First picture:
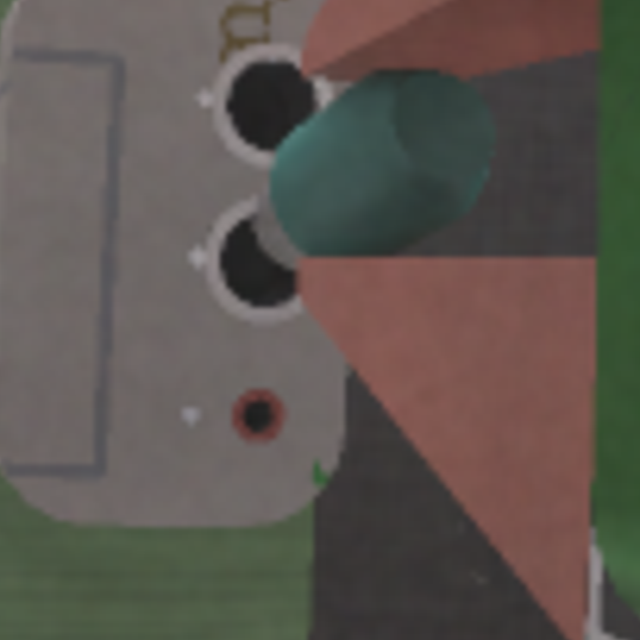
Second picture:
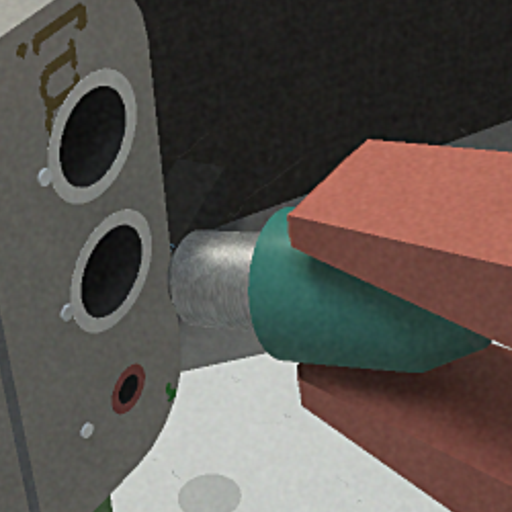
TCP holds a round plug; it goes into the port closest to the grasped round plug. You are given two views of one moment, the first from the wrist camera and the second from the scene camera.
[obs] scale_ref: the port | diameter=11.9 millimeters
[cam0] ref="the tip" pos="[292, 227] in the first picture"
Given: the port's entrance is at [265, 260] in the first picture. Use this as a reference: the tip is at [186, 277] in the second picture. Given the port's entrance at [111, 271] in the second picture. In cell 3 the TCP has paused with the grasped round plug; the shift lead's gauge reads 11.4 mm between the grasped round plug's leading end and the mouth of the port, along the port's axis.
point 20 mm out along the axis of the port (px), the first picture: [312, 261]
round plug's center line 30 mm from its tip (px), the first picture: [408, 149]
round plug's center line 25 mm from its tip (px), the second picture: [376, 289]
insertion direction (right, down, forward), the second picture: [-0.85, -0.36, 0.38]
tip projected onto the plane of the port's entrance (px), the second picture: [108, 246]
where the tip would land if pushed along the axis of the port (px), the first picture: [266, 229]
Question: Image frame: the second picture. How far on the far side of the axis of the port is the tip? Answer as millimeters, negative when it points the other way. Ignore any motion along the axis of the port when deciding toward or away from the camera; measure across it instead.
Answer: -2.9
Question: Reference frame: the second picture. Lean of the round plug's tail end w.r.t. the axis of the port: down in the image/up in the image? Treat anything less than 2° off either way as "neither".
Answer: up
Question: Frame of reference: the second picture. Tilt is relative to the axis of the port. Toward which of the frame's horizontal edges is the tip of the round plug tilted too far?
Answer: Toward the bottom edge
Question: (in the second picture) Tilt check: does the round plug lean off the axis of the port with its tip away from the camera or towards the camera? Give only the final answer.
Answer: away
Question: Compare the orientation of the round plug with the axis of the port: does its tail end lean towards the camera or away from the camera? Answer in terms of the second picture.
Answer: towards
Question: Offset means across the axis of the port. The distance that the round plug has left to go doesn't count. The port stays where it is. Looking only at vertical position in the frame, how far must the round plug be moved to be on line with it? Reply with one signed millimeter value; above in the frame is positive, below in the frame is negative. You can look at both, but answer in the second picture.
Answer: -2.6 mm
